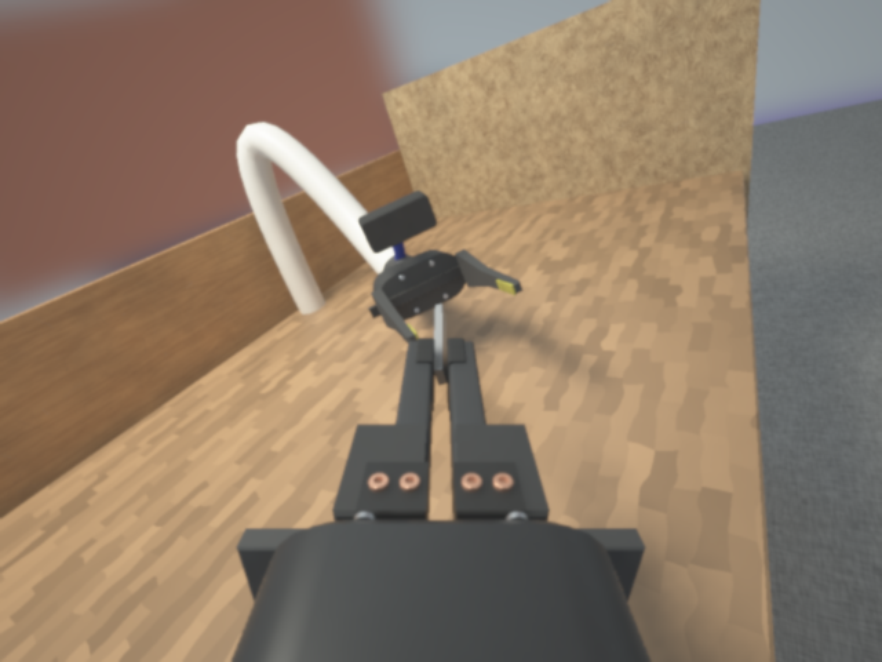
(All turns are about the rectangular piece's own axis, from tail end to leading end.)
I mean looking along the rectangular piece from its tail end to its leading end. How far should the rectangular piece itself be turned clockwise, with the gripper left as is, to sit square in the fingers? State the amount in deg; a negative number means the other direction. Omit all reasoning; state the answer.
16.9
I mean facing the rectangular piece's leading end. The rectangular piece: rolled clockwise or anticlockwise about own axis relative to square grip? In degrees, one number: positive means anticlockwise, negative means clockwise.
-16.9
